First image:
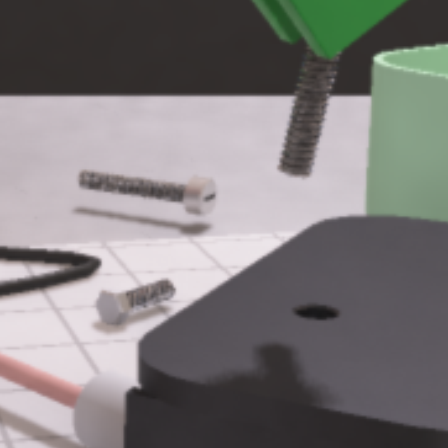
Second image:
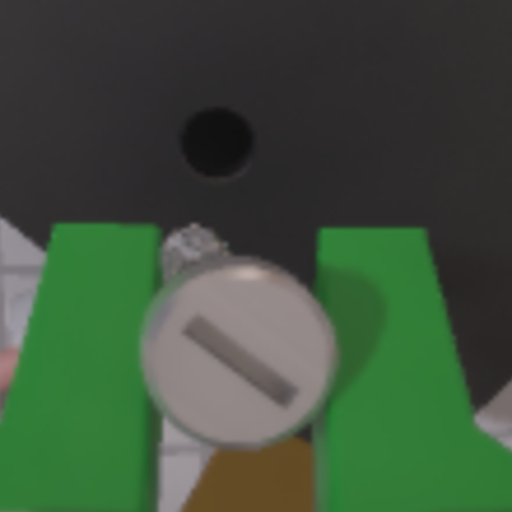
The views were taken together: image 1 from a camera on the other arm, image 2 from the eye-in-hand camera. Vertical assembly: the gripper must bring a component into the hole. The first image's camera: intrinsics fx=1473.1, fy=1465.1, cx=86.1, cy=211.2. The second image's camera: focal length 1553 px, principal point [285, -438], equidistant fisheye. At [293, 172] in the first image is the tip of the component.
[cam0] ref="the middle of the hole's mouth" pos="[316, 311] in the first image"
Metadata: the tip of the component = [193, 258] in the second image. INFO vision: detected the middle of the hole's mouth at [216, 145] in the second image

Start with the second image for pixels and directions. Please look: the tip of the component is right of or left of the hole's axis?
Left
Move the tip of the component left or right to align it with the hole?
Right
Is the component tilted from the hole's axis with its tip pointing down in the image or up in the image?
Down
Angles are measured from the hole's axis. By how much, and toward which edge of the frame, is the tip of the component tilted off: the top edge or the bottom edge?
9° toward the bottom edge
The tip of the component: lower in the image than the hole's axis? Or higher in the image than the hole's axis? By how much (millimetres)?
Lower, 4.6 mm
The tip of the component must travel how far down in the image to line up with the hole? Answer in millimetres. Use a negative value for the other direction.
-4.6
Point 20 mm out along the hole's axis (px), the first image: [322, 198]
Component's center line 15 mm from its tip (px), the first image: [314, 86]
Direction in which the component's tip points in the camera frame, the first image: [-0.18, 0.93, 0.30]
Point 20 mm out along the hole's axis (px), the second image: [213, 196]
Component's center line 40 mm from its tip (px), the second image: [235, 349]
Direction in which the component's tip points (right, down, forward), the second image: [-0.12, 0.30, 0.95]
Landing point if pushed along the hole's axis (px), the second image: [199, 188]
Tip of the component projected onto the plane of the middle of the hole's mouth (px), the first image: [287, 310]
